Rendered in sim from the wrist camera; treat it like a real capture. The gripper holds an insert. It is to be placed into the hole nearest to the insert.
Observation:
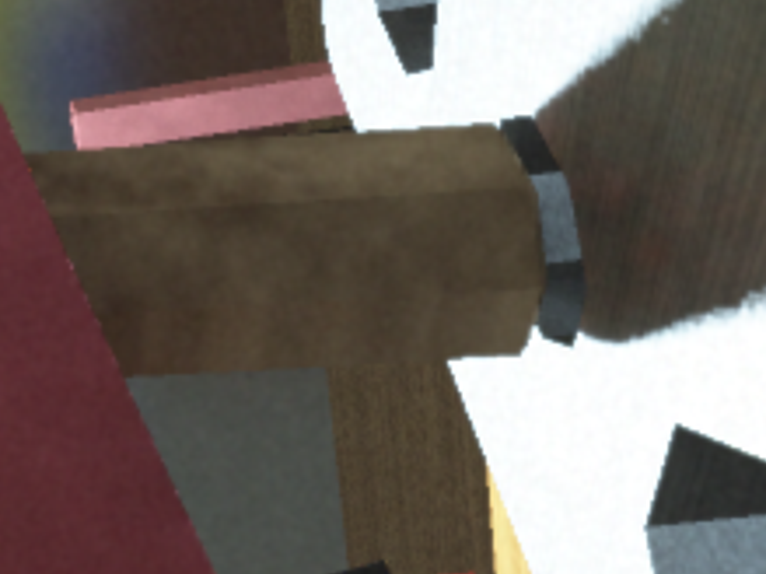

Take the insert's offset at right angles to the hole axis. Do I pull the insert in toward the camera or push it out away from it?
Push it out away from the camera, 5.5 mm.
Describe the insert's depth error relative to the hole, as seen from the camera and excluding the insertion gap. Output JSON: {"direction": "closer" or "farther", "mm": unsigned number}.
{"direction": "closer", "mm": 5.5}
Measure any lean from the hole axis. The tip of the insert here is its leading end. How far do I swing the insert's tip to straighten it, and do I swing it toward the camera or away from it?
5°, toward the camera
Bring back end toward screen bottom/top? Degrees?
Toward screen bottom, 4°
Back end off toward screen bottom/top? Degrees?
Toward screen top, 4°
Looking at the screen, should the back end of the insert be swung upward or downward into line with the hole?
downward
